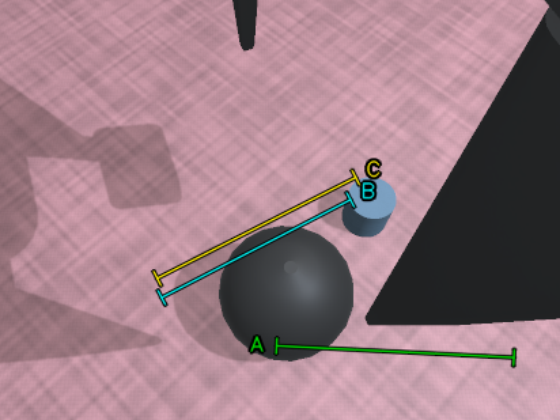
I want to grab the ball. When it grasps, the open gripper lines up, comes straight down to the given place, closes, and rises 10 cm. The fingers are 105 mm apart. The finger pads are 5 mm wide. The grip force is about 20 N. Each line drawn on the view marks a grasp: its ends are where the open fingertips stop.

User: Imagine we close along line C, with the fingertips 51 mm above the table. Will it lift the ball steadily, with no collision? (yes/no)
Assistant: no
